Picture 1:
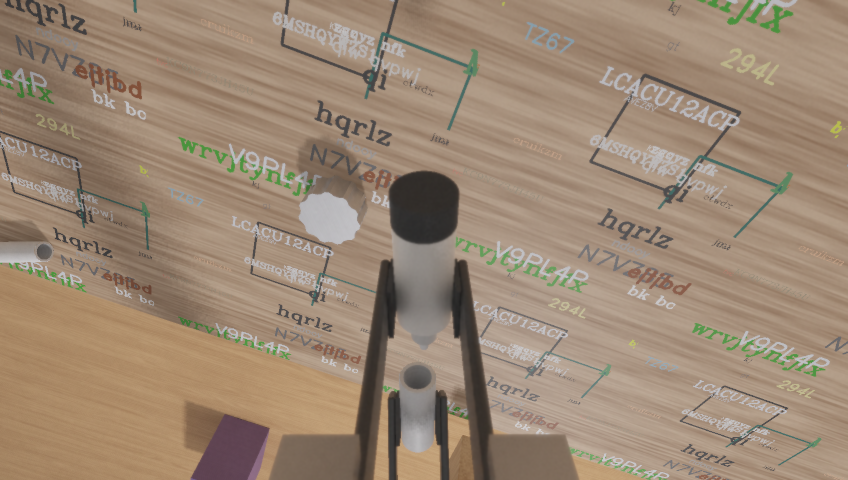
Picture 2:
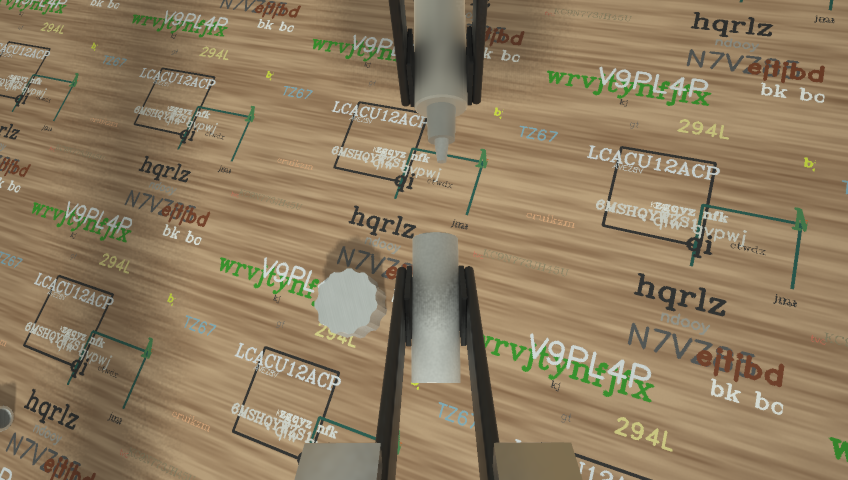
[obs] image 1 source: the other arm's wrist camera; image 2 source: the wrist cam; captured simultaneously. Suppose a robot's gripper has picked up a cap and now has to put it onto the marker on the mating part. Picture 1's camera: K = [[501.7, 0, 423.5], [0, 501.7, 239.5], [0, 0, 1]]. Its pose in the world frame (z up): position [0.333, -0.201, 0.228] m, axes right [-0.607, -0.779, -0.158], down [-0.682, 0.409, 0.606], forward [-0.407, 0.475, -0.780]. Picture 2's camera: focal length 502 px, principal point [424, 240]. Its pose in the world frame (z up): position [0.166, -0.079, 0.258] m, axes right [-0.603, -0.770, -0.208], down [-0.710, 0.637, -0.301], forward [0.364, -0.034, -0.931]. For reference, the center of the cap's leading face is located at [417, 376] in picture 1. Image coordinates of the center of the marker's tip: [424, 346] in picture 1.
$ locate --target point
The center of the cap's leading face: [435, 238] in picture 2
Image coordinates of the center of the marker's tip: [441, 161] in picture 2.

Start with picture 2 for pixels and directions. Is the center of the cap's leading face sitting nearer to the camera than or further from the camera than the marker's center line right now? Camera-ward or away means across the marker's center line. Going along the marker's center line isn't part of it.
further
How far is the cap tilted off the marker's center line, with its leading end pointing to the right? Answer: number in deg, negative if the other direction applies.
0
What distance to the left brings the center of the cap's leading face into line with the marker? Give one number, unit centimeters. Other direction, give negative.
-0.2
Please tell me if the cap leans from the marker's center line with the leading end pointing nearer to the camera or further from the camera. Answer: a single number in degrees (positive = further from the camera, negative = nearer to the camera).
+5
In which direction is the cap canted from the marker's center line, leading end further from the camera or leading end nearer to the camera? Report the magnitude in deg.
further, 5°
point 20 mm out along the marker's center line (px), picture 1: [424, 376]
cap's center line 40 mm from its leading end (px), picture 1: [417, 432]
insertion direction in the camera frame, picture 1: [0.00, -0.71, -0.70]
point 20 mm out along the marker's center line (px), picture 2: [442, 223]
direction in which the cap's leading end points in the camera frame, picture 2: [0.00, -0.96, 0.28]
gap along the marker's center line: 2.4 cm
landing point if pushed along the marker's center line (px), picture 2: [434, 164]
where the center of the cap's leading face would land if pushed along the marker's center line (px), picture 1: [416, 340]
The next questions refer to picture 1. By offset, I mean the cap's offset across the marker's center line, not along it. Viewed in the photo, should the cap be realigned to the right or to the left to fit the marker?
Right
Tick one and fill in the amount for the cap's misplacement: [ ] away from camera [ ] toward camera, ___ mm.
Away from camera, 3 mm
